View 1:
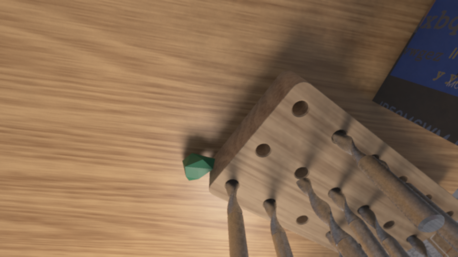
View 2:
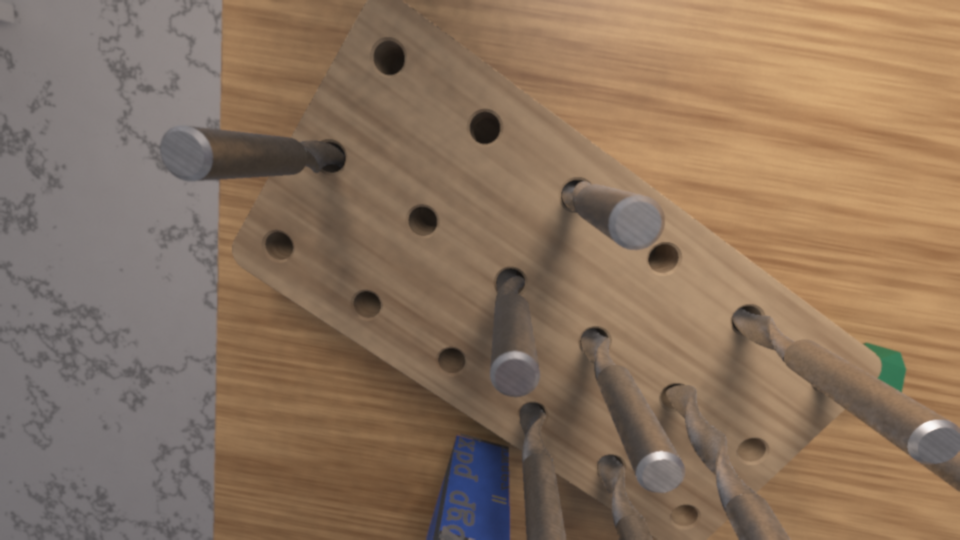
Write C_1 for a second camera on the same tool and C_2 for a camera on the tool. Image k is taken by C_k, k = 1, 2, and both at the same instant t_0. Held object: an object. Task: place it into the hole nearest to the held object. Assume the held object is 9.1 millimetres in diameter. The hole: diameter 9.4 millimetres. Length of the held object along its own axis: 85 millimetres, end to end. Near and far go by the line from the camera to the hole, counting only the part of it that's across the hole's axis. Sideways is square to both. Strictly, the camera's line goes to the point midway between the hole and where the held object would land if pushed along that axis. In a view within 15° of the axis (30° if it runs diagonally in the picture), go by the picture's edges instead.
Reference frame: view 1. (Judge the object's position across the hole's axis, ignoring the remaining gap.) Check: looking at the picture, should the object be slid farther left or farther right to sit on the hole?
Farther right
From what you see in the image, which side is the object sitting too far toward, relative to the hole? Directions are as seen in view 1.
The left
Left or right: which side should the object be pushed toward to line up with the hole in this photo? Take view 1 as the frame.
right
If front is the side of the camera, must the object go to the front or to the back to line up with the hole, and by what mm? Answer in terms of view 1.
To the front, 4 mm.
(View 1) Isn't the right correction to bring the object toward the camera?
Yes
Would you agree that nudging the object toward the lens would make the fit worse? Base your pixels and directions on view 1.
No
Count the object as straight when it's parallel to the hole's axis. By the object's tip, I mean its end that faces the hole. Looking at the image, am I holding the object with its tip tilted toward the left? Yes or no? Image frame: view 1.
Yes
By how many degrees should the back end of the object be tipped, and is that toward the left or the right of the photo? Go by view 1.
5°, toward the left.
